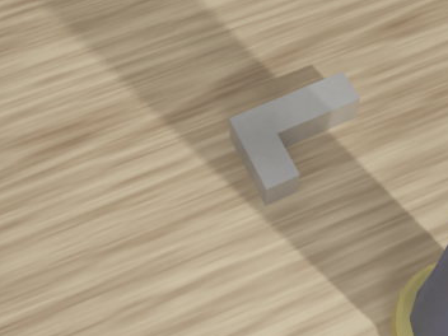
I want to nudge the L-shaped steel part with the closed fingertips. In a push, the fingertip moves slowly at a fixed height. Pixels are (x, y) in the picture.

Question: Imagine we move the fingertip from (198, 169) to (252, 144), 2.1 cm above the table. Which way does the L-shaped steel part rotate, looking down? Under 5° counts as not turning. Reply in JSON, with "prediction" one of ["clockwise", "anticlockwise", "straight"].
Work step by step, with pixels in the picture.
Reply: In the picture, it goes mostly right.
The center of mass is at (287, 132).
The push's line passes through the center of mass.
Pushing right, through the center of mass, slides it with almost no turn.
Answer: {"prediction": "straight"}
